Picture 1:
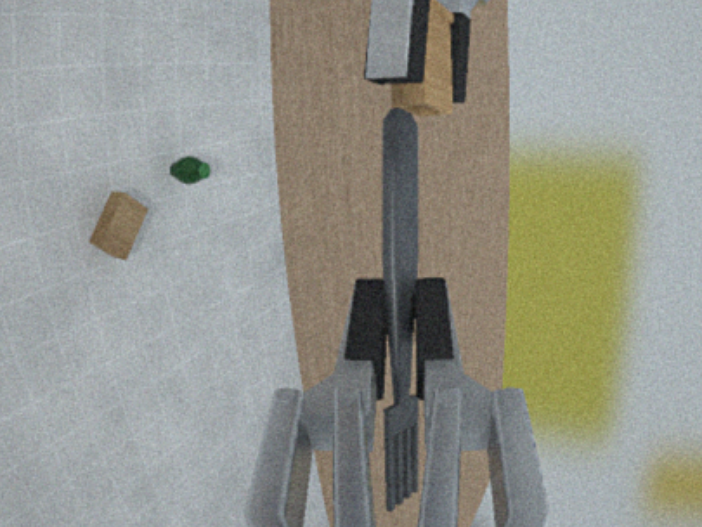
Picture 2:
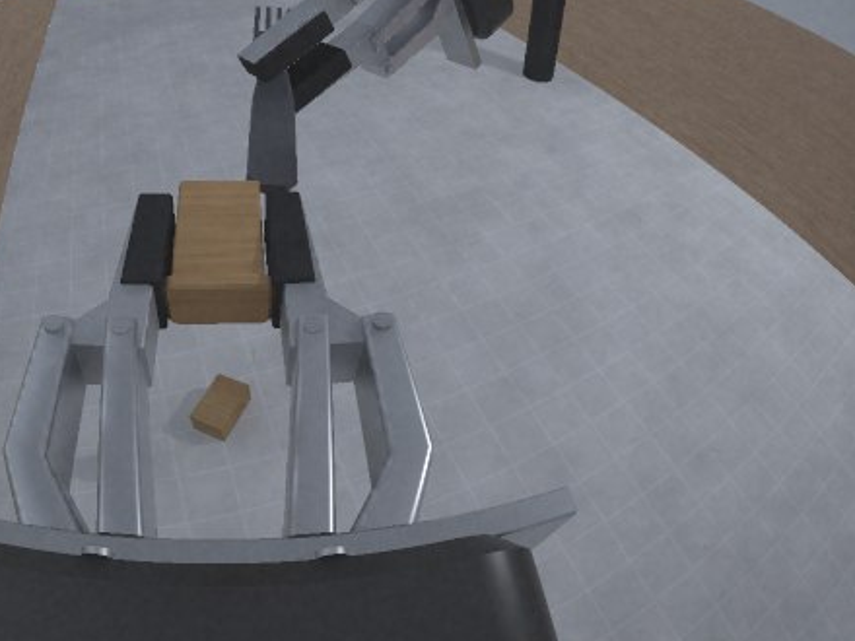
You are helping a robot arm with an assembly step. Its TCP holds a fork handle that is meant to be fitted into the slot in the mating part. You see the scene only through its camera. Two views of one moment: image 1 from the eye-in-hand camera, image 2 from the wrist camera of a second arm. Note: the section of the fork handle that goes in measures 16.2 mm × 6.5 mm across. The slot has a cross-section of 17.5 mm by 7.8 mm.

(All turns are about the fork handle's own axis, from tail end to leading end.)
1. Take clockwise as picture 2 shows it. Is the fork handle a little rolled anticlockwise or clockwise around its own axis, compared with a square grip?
clockwise
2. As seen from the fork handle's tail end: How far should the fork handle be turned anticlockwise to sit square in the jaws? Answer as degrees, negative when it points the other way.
-30
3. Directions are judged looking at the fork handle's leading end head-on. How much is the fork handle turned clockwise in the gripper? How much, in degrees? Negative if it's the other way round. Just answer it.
+30
